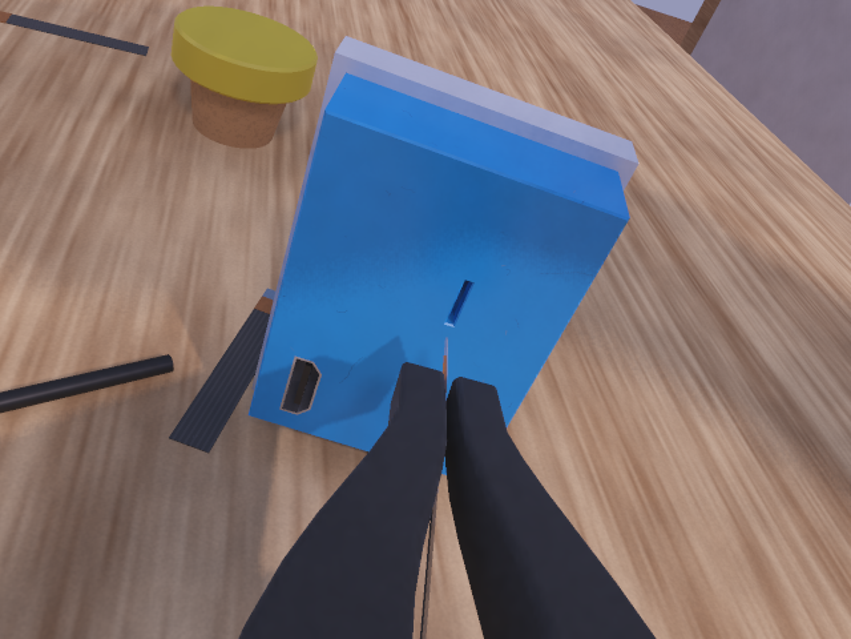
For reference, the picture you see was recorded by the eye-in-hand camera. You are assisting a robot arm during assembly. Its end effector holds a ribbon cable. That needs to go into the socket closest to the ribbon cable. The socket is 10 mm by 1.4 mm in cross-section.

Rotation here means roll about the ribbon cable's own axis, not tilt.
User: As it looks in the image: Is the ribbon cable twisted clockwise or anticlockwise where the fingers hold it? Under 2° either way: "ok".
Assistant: Anticlockwise

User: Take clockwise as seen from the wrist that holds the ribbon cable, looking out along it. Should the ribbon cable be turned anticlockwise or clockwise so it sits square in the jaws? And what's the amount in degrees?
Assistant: 15° clockwise

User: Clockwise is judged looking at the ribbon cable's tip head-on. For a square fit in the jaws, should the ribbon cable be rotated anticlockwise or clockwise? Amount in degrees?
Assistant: 15° anticlockwise
